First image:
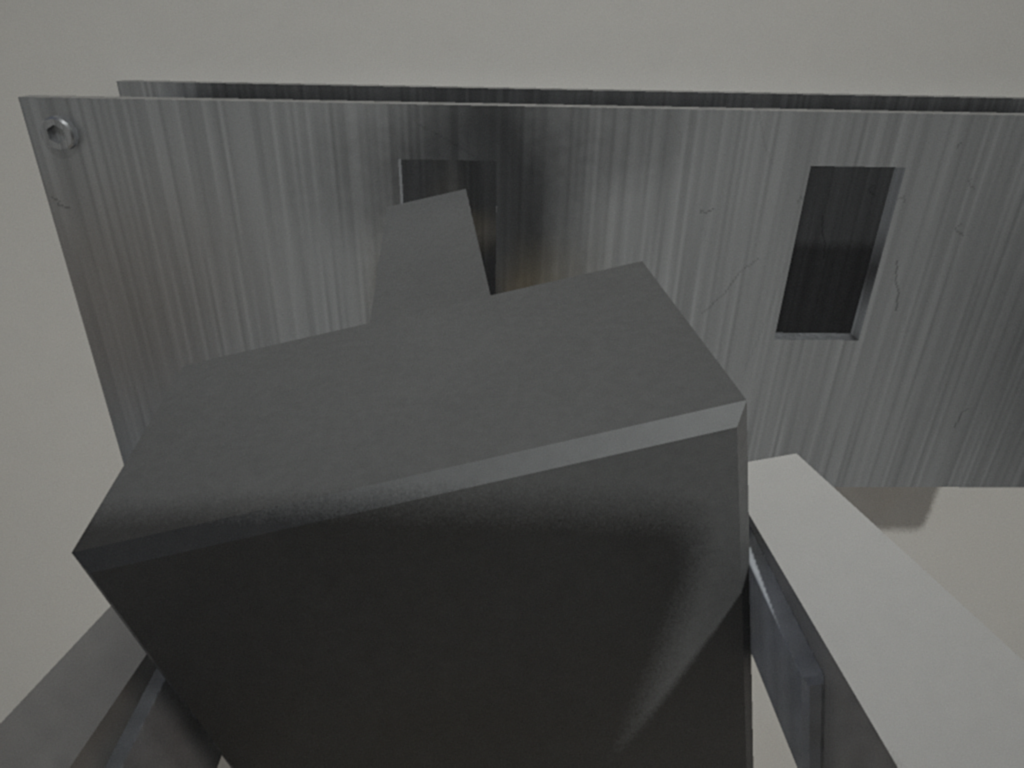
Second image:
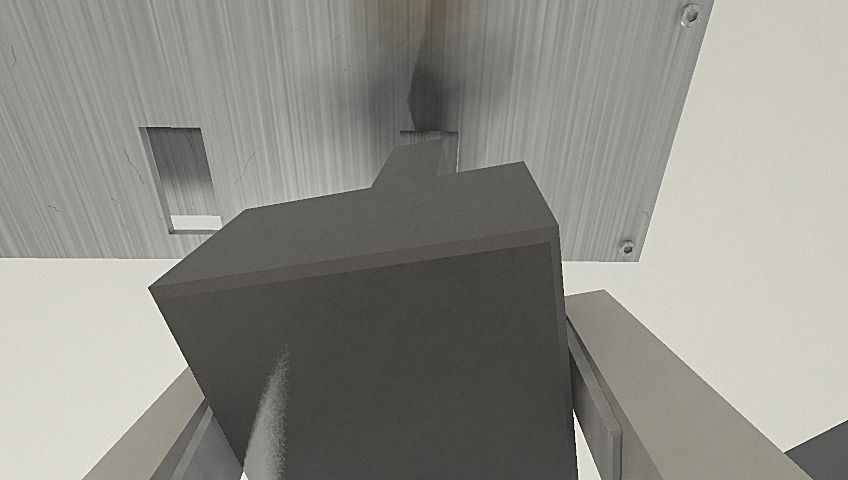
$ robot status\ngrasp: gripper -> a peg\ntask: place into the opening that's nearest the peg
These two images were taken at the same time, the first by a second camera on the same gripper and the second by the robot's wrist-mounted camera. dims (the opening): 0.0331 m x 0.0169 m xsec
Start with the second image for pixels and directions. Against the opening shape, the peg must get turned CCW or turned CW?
CW

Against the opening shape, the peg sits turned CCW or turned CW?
CCW

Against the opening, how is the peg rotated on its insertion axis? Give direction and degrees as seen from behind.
Anticlockwise 12°

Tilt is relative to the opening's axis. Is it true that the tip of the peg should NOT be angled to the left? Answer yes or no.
no

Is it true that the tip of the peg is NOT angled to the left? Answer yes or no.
yes

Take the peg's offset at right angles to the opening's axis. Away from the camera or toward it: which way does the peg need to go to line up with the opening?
away

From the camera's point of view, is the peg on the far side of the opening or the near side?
The near side

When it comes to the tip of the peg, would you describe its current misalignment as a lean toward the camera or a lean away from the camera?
Away
